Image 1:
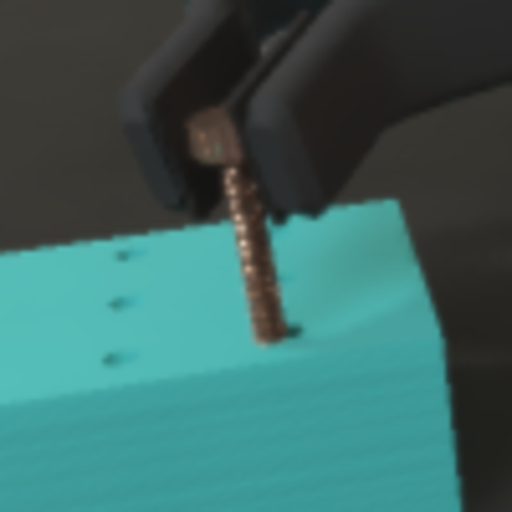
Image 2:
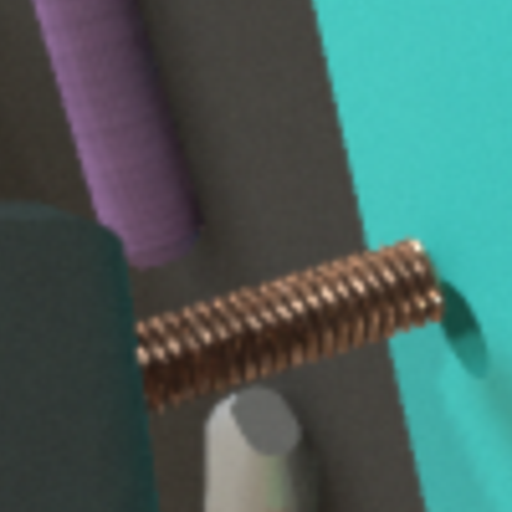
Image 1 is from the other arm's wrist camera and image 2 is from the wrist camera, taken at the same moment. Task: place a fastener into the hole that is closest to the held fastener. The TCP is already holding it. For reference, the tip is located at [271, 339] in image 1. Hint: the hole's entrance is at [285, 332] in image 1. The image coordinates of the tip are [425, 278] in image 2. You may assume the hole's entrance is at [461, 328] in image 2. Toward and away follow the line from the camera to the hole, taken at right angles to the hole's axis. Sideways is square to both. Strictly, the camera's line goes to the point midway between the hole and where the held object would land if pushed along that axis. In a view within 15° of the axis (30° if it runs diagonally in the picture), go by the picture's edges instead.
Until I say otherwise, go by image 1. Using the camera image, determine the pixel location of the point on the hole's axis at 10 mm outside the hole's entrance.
[275, 252]
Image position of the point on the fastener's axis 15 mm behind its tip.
[249, 220]
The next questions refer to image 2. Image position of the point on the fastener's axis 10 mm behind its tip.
[234, 339]
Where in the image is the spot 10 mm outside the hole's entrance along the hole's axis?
[272, 402]
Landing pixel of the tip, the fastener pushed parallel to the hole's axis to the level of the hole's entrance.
[429, 277]
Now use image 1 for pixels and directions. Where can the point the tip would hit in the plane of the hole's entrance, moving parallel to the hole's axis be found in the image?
[271, 341]
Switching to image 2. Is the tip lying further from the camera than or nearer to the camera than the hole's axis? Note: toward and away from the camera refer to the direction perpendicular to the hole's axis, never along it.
further
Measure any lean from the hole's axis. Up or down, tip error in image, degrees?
Down 3°
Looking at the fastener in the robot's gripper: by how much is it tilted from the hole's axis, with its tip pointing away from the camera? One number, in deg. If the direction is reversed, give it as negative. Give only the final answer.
-1
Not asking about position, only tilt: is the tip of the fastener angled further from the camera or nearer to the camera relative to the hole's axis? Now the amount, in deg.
1° nearer
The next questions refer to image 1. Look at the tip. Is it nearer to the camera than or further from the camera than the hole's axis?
nearer
